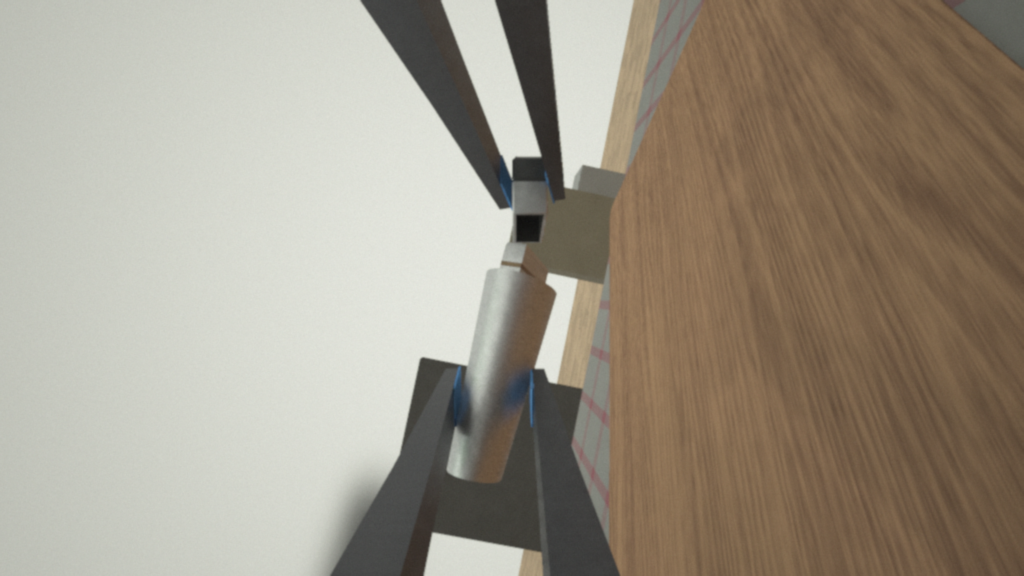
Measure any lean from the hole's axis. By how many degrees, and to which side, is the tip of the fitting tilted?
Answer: 14° to the right

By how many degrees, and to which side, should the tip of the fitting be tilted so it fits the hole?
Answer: 14° to the left

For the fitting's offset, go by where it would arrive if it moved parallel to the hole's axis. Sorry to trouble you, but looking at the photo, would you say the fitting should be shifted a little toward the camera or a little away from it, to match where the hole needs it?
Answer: away

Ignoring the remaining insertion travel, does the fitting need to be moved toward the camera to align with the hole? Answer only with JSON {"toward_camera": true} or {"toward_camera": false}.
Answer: {"toward_camera": false}

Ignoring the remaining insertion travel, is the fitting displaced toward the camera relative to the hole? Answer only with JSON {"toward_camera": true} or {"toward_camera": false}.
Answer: {"toward_camera": true}
